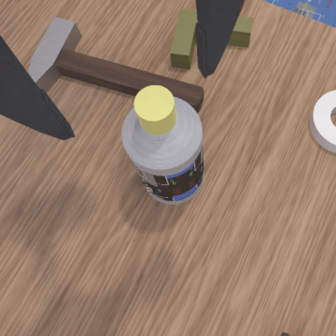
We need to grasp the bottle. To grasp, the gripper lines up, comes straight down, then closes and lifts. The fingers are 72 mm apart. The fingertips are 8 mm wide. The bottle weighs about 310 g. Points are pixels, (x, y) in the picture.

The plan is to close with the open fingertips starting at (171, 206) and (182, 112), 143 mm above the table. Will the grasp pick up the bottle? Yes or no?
No
